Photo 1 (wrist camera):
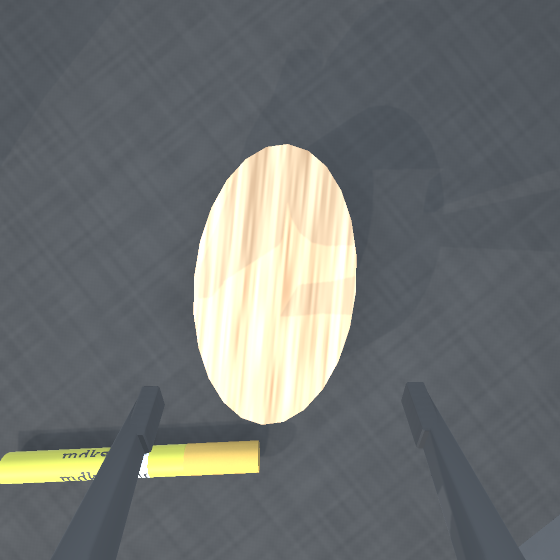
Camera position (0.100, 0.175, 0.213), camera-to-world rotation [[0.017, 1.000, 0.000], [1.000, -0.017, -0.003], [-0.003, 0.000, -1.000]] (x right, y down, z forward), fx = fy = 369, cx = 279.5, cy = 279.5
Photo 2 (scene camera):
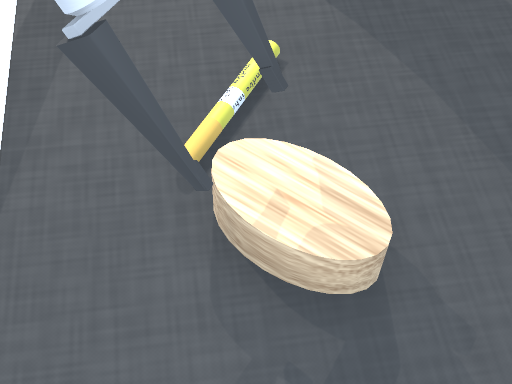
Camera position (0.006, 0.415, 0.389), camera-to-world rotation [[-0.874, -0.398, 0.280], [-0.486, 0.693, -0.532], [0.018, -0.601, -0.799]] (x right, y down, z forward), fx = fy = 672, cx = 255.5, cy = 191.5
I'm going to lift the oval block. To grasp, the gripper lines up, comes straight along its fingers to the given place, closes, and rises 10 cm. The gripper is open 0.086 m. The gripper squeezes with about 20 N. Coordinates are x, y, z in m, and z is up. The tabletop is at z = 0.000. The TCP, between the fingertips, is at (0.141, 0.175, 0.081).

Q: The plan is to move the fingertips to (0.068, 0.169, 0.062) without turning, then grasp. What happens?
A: The fingers miss it, and close on air.

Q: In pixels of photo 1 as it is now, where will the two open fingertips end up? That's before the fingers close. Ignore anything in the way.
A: (159, 202) and (369, 199)
